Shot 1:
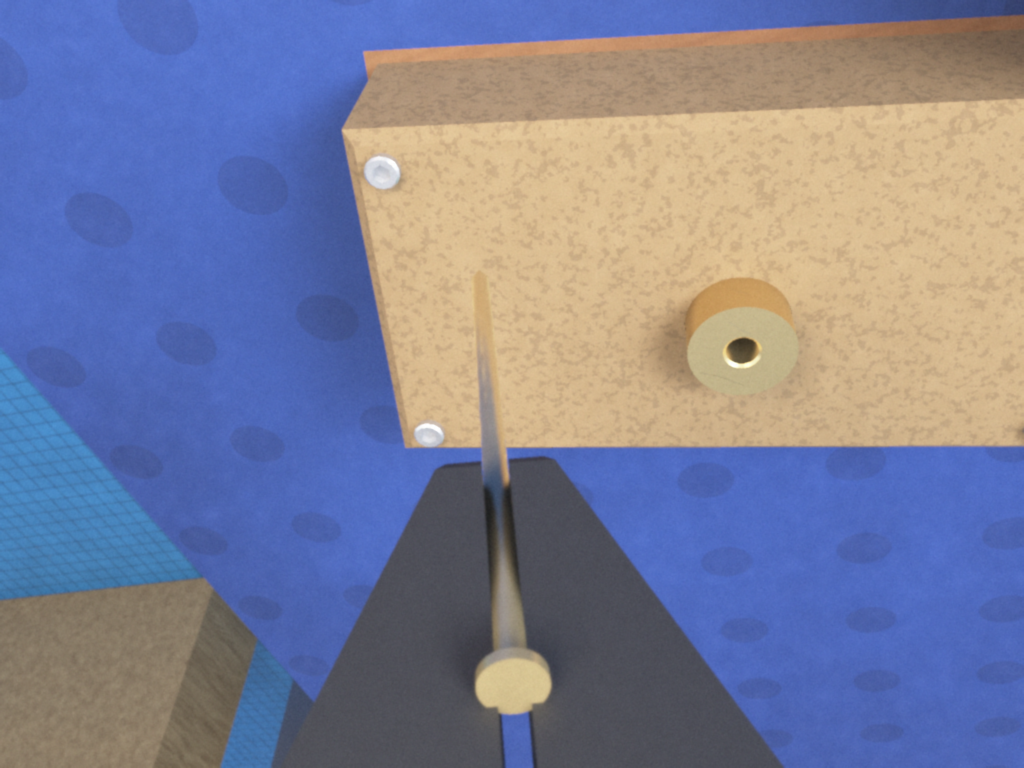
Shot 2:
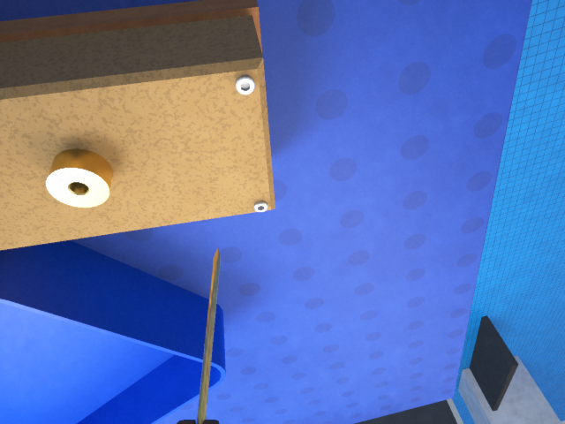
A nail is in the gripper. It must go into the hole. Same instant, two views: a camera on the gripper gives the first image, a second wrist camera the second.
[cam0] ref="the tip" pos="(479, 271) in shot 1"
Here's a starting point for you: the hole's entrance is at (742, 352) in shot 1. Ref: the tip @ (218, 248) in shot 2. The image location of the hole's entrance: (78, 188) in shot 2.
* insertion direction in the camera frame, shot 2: [-0.16, -0.76, 0.63]
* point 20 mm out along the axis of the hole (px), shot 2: (63, 246)
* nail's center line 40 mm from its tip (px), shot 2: (204, 387)
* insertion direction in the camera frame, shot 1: [0.09, -0.61, 0.79]

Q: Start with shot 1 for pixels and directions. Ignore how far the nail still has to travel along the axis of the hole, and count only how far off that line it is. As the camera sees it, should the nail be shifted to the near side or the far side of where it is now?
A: the far side

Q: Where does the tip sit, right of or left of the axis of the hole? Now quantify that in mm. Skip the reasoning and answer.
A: left, 35.9 mm

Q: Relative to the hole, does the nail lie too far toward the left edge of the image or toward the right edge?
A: It lies too far toward the left edge.
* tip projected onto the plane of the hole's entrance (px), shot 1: (489, 225)
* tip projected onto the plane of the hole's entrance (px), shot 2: (216, 219)

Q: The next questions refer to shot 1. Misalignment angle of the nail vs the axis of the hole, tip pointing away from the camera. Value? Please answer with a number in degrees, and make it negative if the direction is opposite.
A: 9

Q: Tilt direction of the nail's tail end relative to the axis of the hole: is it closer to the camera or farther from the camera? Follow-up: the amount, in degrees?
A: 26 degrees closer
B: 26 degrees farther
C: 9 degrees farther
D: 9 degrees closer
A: D
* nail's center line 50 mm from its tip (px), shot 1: (497, 495)
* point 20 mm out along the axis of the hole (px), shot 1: (756, 442)

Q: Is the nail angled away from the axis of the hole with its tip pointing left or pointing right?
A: left

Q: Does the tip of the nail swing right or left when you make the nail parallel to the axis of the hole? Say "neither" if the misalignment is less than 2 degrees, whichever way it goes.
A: right
